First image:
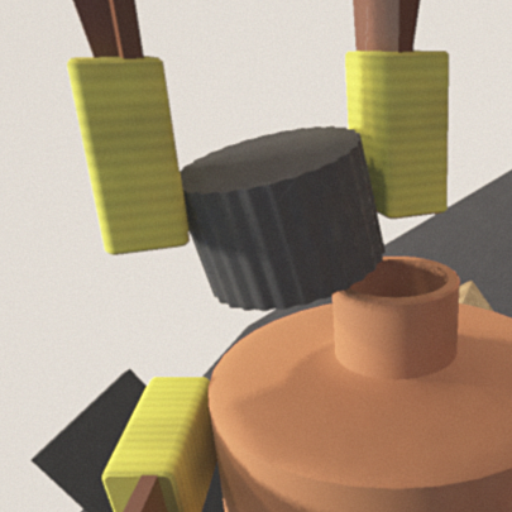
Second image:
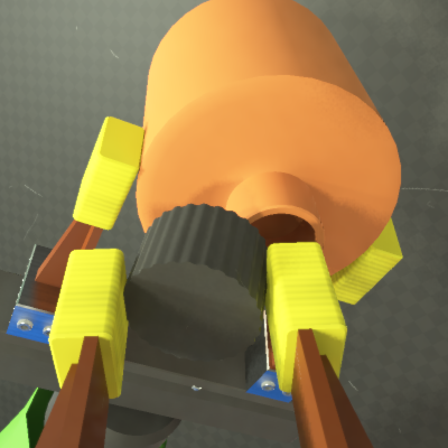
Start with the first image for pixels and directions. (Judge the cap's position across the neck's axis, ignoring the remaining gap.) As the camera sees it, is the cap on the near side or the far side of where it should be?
the near side
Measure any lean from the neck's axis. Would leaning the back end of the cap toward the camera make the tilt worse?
Yes
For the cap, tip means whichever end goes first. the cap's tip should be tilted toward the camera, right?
yes
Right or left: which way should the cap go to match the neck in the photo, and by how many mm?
Right, 15.8 mm
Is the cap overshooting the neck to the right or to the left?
left
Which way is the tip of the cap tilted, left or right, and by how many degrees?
Right, 11 degrees
